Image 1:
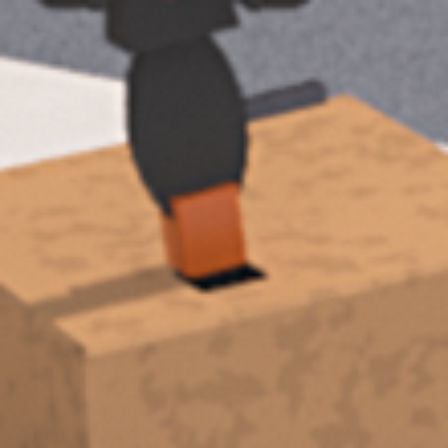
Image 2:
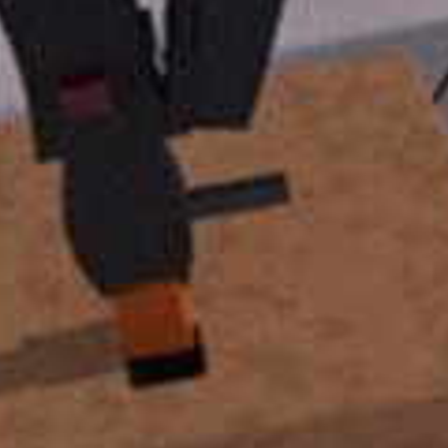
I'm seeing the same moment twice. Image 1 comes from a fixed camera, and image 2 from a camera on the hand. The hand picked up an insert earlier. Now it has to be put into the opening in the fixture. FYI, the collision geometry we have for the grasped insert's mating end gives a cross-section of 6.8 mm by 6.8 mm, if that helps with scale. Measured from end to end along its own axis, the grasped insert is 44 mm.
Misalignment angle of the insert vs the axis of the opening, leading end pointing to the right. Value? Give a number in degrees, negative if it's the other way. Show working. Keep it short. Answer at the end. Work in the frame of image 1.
Leading end at x=207, y=262
20 mm back along its center line: x=179, y=79
If it were straight, that would be at x=196, y=79
The difference has a component of 16.6 px to the left
At about 9.98 px/mm, that's 16.6 / 9.98 = 1.7 mm
Its back end leans asin(1.7 / 20) = 5° that way, so its leading end points to the right
Final answer: 5

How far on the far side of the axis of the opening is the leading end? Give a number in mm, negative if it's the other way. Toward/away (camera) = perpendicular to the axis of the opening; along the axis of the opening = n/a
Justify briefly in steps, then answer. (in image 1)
Image 1: leading end at x=207, y=262, opening at x=220, y=274
Image 2: leading end at x=159, y=330, opening at x=164, y=354
Let g be the gap along the axis, d the offset away from image 1's camera, and s the offset to the right in image 1
s ≈ -1.3 mm
In image 1 it looks 1.4 mm out along the axis: 0.93 g + 0.36 d = 1.4
In image 2 it looks 2.4 mm out along the axis: 0.67 g + 0.68 d - 0.31 s = 2.4
Solving: g = 0.6 mm, d = 2.3 mm
Final answer: 2.3

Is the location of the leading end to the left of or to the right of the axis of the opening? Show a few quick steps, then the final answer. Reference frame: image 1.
Leading end at x=207, y=262, opening at x=220, y=274
Gap along the axis ≈ 0.5 mm
Pushed straight in, it lands at x=207, y=267
Its miss has a component of 12.4 px to the left
Scale that way ≈ 9.87 px/mm
Offset = 12.4 / 9.87 = 1.3 mm
Final answer: Left

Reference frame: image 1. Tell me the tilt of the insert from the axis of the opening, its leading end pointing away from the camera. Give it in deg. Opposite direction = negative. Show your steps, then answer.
If it were straight, the insert would be seen about 69° from end-on
It's seen about 71° from end-on
Its back end leans 71 - 69 = 2° further from the camera, so its leading end points nearer to the camera
Final answer: -2
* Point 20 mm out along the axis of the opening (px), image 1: x=209, y=91
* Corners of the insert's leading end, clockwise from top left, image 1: x=164, y=262, x=226, y=245, x=250, y=262, x=188, y=278
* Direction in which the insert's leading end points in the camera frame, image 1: [0.08, 0.96, 0.27]
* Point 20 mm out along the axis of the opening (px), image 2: x=137, y=203
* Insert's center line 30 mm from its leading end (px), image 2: x=91, y=82
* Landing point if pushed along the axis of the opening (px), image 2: x=159, y=334

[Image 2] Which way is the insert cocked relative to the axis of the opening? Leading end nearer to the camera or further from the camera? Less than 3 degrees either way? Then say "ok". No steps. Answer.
Nearer
